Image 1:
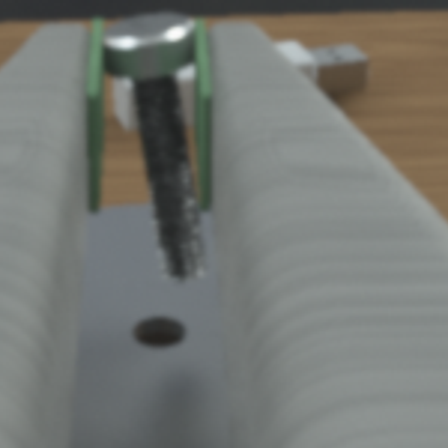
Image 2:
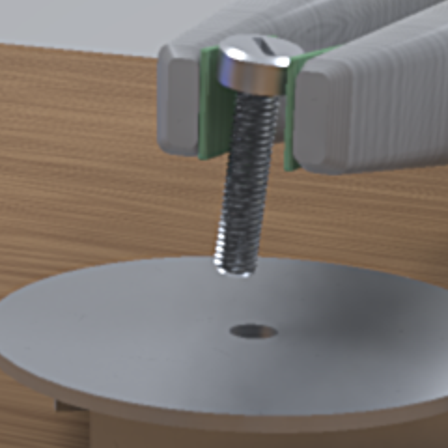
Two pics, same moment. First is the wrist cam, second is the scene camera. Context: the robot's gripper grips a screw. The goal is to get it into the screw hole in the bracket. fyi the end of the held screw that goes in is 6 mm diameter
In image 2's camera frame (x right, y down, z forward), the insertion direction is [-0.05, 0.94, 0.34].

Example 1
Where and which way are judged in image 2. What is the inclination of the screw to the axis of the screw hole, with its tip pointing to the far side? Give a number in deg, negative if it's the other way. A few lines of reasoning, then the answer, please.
If it were straight, the screw would be seen about 75° from end-on
It's seen about 66° from end-on
Its upper end leans 75 - 66 = 9° to the near side, so its tip points to the far side
=> 9
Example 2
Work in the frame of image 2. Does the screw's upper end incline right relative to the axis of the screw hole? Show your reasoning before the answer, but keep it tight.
Tip at [235, 268]
30 mm back along its center line: [262, 58]
If it were straight, that would be at [242, 48]
The difference has a component of 20.4 px right
At about 7.67 px/mm, that's 20.4 / 7.67 = 2.7 mm
Its upper end leans asin(2.7 / 30) = 5° that way, so its tip points left
=> Yes
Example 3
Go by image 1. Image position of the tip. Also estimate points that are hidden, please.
[185, 271]
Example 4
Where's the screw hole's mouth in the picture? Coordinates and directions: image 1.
[159, 332]
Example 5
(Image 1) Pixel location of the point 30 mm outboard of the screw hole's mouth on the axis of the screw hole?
[158, 112]
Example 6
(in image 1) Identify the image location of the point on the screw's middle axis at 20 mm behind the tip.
[160, 118]
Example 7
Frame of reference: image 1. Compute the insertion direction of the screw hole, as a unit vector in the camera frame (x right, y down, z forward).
[0.00, 0.94, 0.33]
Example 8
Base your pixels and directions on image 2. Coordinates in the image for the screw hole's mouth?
[253, 331]
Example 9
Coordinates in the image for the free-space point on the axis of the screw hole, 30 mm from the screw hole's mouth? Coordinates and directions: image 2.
[261, 116]
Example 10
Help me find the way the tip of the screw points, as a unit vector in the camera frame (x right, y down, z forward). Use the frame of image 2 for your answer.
[-0.14, 0.87, 0.48]
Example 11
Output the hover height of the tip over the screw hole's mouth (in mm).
8.6 mm
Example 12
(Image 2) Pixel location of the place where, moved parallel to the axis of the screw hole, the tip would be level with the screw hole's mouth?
[233, 327]
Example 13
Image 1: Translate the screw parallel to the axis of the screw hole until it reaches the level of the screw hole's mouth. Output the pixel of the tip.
[184, 332]
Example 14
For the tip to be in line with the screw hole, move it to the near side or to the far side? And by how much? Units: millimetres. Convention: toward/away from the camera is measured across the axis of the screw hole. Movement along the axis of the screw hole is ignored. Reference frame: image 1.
0.0 mm
